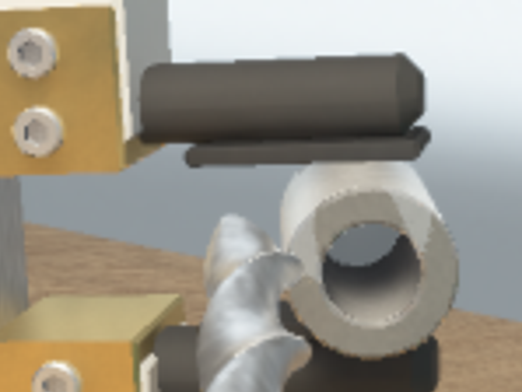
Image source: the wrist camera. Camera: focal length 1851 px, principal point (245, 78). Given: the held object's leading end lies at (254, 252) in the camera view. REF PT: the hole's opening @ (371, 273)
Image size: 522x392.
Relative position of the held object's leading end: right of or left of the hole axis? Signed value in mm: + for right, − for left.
-11.0
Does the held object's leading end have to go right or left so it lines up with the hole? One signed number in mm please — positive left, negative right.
-11.0
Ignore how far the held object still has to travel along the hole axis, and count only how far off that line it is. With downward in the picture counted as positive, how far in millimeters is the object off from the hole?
-3.6 mm
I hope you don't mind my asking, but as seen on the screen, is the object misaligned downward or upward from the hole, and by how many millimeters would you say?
Upward, 3.6 mm
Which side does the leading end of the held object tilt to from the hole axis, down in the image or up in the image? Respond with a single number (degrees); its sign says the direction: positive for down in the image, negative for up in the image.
-4
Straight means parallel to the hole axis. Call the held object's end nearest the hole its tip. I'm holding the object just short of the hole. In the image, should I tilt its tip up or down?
Down
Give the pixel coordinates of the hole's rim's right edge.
(421, 274)
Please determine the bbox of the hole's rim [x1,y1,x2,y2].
[322, 225, 421, 322]
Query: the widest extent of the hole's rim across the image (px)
100 px
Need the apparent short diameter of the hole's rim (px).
97 px
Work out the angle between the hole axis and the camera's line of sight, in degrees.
13°
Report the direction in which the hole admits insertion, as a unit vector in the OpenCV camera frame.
[0.01, -0.11, 0.99]
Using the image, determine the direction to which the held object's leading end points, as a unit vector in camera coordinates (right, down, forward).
[0.01, -0.18, 0.98]
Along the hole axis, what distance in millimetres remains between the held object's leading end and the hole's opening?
Unclear from nearly end-on: roughly 0 to 11 mm. A side view would help.
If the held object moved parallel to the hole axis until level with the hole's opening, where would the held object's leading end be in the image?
(254, 235)
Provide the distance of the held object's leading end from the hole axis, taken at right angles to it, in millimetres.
11.5 mm
